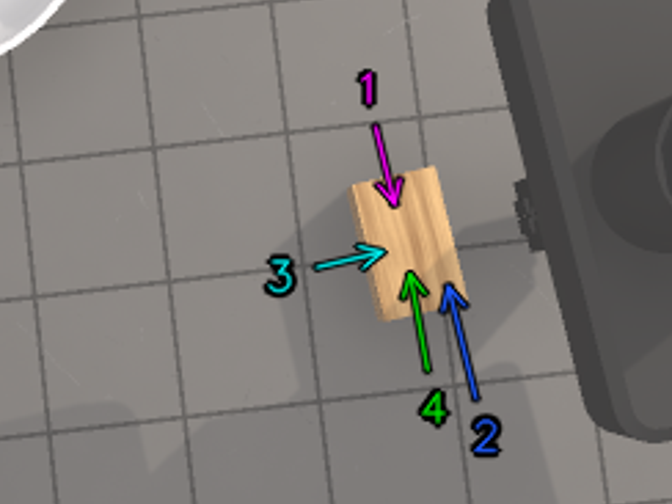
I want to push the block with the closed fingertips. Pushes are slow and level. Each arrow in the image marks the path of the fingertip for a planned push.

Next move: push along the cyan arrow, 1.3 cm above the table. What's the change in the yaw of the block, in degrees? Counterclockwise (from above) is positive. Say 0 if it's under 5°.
0

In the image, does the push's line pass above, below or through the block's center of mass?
Through it

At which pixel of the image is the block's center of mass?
[405, 244]
